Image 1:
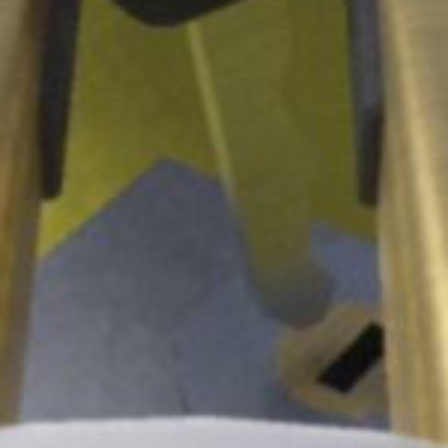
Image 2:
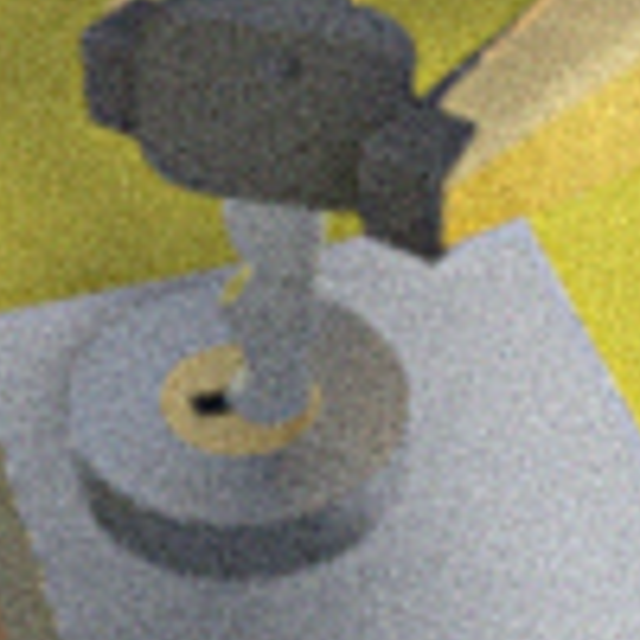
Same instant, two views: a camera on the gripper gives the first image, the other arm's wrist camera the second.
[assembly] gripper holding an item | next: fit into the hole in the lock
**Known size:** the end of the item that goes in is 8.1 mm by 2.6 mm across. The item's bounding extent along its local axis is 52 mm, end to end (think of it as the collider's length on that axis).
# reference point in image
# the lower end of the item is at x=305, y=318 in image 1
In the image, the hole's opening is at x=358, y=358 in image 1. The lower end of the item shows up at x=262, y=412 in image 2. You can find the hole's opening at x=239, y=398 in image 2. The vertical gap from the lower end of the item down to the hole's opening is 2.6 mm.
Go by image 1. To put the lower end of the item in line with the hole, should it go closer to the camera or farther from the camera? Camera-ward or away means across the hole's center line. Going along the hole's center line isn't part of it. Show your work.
Image 1: tip at x=305, y=318, hole at x=358, y=358
Image 2: tip at x=262, y=412, hole at x=239, y=398
Let g be the gap along the axis, d the offset away from image 1's camera, and s the offset to the right in image 1
s ≈ -4.3 mm
In image 1 it looks 3.3 mm out along the axis: 0.74 g + 0.68 d + 0.01 s = 3.3
In image 2 it looks -1.3 mm out along the axis: 0.71 g - 0.55 d + 0.45 s = -1.3
Solving: g = 2.6 mm, d = 2.1 mm
Answer: Closer

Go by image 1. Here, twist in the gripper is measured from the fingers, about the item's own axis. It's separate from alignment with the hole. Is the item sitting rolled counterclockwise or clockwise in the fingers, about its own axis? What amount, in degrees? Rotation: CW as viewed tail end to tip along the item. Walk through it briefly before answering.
Across its tip, its midline runs from x=293, y=324 to x=318, y=312
Square in the fingers, that would run from x=291, y=321 to x=319, y=316
So it's rolled about 28° counterclockwise
Answer: 28° counterclockwise

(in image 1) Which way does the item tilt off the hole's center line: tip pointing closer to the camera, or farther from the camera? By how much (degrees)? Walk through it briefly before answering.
Tip at x=305, y=318
30 mm back along its center line: x=237, y=5
If it were straight, that would be at x=291, y=21
The difference has a component of 24.0 px farther from the camera
At about 7.14 px/mm, that's 24.0 / 7.14 = 3.4 mm
Its tail end leans asin(3.4 / 30) = 7° that way, so its tip points closer to the camera
Answer: 7° closer

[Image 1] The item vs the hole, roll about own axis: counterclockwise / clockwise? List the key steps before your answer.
Across its tip, its midline runs from x=293, y=324 to x=318, y=312
Matched to the hole, that would run from x=297, y=326 to x=313, y=310
So it's rolled about 25° clockwise
Answer: Clockwise

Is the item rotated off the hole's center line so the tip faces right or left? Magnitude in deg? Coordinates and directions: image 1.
8° right

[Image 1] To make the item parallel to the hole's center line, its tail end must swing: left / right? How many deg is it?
8° right

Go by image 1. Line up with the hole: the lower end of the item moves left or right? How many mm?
4.3 mm right

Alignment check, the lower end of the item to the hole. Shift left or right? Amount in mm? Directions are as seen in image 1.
4.3 mm right
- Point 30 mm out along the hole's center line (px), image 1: x=349, y=63
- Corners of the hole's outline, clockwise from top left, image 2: x=187, y=396, x=281, y=375, x=292, y=400, x=196, y=421
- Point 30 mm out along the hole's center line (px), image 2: x=231, y=138
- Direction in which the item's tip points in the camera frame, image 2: [-0.04, 0.63, 0.77]
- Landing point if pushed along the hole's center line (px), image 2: x=263, y=433
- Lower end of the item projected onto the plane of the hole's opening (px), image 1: x=306, y=341
